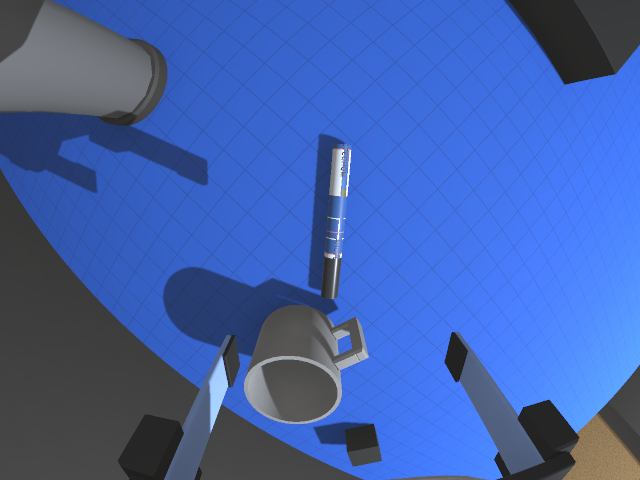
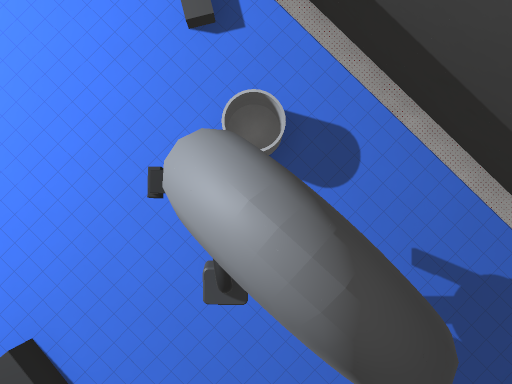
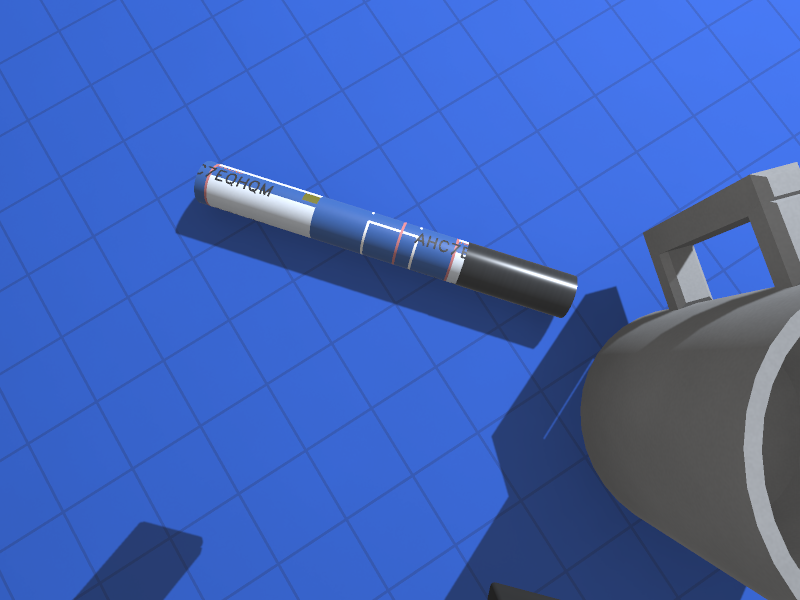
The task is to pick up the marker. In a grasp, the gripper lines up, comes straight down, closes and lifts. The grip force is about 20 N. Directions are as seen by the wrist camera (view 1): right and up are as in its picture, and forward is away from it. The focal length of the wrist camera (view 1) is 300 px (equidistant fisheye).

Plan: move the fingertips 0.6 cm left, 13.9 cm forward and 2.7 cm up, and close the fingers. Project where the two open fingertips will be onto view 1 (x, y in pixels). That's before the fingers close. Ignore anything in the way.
[270, 270] and [384, 271]

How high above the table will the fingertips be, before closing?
0.6 cm

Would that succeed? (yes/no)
yes
